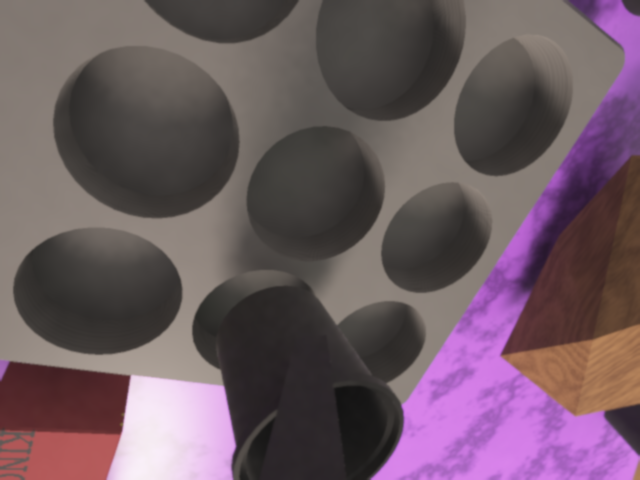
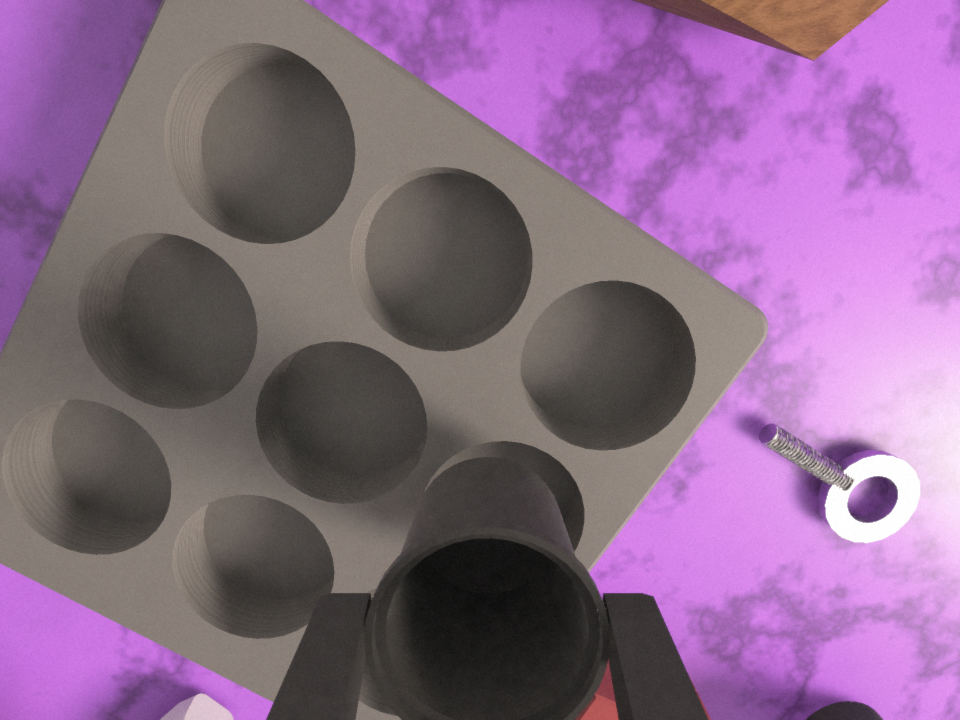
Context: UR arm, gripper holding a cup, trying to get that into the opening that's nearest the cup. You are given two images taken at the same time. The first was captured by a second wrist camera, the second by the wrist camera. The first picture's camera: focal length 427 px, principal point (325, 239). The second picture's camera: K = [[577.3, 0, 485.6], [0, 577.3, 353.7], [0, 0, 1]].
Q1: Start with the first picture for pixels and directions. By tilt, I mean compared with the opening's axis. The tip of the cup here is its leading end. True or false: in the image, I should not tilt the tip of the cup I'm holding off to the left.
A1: True
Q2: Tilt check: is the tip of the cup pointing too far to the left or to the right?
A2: left
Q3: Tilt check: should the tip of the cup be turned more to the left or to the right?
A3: right
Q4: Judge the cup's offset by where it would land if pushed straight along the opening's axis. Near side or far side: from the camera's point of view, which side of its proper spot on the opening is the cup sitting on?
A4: Near side
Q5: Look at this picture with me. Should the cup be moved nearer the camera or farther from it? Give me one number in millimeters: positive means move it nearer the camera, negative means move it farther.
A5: -3 mm
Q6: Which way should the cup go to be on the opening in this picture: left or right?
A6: left
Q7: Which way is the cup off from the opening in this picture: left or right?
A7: right
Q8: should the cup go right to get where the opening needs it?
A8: no
